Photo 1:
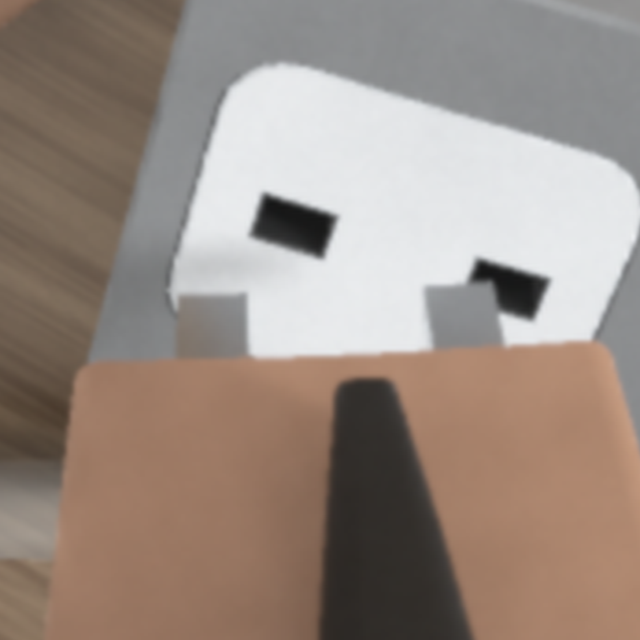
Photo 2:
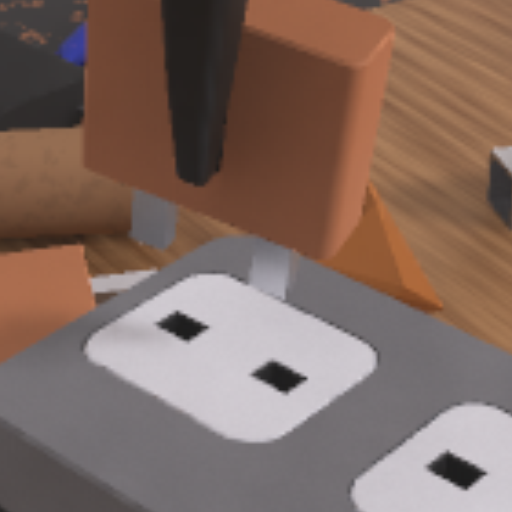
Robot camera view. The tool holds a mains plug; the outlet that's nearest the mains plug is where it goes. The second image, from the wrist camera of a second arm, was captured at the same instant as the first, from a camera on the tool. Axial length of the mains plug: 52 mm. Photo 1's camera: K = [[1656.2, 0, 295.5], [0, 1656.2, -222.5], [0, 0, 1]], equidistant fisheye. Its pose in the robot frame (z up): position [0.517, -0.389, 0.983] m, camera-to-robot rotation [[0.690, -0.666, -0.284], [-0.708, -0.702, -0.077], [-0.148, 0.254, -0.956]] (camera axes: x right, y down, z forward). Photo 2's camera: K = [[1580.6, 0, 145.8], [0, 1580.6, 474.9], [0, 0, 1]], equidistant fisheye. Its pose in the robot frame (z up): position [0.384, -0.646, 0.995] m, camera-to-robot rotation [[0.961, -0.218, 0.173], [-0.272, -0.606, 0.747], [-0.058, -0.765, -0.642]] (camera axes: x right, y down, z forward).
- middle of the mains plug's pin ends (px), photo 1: [335, 303]
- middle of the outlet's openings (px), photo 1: [399, 258]
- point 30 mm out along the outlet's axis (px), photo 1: [365, 441]
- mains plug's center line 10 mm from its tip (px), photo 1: [341, 374]
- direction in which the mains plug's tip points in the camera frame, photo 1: [-0.03, -0.34, 0.94]
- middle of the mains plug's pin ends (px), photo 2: [211, 263]
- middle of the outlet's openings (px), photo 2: [229, 350]
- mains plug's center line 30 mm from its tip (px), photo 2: [227, 116]
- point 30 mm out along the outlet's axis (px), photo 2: [224, 194]
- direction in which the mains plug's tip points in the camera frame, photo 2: [-0.05, 0.65, 0.76]
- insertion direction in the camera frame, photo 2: [0.06, 0.76, 0.64]
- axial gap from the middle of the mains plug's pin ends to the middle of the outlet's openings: 14.0 mm
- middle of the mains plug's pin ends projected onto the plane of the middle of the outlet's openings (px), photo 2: [214, 333]
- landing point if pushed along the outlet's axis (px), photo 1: [353, 227]

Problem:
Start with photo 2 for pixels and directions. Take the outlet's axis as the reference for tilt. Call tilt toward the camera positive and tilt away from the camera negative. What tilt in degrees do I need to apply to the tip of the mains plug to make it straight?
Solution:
+9.3°

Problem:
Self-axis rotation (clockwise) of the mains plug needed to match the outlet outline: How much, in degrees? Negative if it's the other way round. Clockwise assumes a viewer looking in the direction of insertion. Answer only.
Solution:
16.4

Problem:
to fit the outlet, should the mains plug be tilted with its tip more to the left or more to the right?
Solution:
right

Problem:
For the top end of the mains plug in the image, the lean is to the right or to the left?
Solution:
right

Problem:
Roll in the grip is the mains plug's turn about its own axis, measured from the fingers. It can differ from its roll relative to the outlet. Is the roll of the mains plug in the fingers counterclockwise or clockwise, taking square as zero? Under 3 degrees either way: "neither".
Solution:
neither

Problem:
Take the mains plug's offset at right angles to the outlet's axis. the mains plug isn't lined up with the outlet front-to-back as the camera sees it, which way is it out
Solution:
back, away from the camera

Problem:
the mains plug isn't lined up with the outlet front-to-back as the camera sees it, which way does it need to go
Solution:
forward, toward the camera
